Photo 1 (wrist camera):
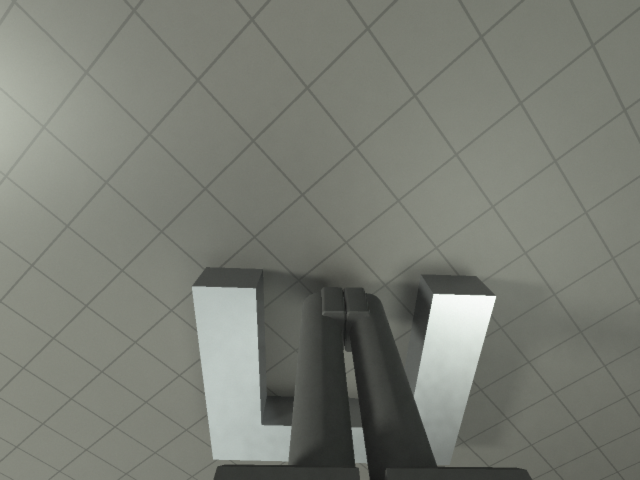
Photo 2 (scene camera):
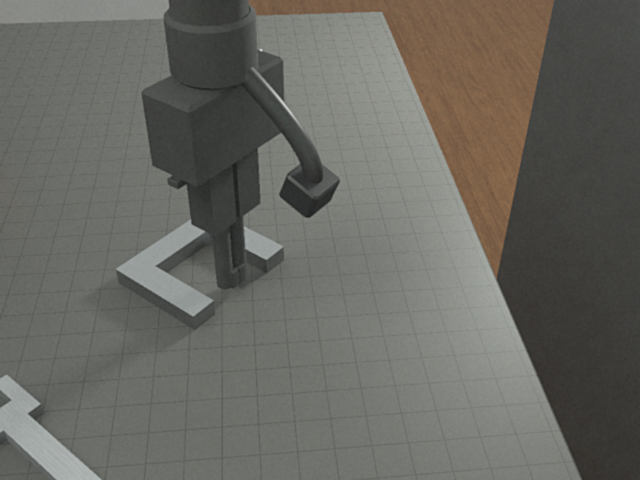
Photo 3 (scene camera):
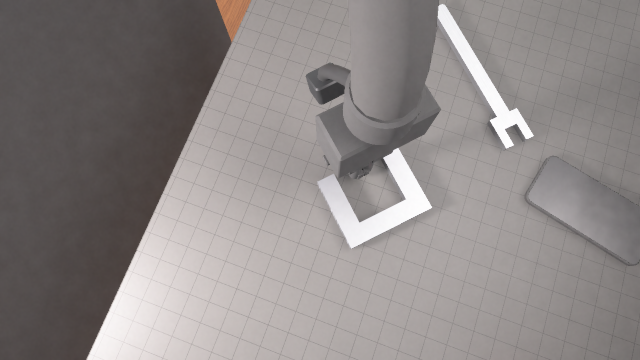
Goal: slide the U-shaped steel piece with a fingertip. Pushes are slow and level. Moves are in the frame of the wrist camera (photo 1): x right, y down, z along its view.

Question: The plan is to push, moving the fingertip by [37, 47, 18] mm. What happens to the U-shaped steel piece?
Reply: It slides, and turns clockwise by about 25° (seen from above).

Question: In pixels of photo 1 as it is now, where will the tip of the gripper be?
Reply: [422, 403]

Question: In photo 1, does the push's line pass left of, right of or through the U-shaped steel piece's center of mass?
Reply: Right of it

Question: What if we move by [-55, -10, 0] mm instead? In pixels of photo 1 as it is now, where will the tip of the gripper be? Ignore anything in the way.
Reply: [199, 279]
